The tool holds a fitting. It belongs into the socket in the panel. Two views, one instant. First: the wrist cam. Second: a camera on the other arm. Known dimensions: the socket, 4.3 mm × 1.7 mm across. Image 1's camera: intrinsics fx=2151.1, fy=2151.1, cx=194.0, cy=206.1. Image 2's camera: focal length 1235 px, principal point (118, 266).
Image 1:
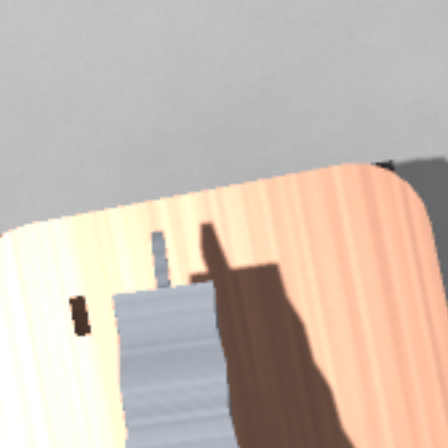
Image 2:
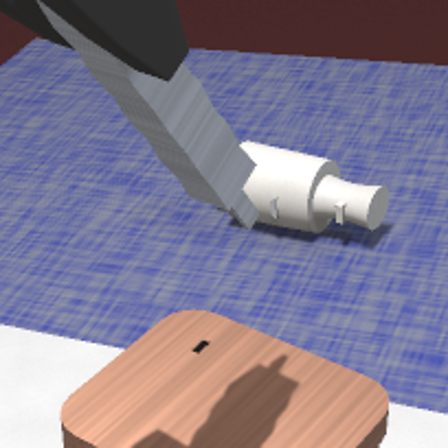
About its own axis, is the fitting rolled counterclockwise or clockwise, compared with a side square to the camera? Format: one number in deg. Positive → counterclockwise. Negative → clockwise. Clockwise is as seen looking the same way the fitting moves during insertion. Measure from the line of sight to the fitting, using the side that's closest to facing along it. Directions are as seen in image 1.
+1
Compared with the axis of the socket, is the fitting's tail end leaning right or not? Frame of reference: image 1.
yes
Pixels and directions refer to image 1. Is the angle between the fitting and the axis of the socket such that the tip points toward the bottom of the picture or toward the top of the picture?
up
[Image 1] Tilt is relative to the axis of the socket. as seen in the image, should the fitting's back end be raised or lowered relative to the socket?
it should be raised.
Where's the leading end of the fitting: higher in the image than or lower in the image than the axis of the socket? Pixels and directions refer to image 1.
higher
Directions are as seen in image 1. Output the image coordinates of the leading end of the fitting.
(159, 247)
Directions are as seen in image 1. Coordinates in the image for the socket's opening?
(80, 316)
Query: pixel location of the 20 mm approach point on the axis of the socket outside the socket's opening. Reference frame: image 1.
(79, 314)
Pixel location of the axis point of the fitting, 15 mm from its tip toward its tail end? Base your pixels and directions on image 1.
(169, 335)
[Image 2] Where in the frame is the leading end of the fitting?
(252, 220)
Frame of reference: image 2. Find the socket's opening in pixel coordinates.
(200, 346)
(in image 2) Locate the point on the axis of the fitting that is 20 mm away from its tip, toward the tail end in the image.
(211, 165)
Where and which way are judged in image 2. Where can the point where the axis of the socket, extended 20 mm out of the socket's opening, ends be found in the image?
(200, 264)
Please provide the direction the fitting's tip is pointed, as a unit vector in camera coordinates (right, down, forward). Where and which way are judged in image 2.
[0.44, 0.45, 0.78]
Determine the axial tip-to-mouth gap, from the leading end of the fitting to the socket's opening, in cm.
3.1
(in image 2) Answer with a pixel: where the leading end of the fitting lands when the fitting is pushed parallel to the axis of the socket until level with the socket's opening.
(249, 350)
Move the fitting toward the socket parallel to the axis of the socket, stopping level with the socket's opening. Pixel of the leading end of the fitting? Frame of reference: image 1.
(149, 258)
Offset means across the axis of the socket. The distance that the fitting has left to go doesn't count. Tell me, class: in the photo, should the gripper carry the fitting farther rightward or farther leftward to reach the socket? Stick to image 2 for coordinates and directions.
It should carry it farther leftward.
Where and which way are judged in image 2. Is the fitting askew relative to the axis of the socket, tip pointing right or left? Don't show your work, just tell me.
right
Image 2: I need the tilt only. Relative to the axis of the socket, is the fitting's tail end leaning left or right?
left
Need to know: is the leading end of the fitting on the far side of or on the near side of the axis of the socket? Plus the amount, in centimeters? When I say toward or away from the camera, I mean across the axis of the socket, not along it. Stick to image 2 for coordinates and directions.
0.1 cm to the near side
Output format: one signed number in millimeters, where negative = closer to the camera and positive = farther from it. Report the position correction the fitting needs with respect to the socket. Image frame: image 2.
1
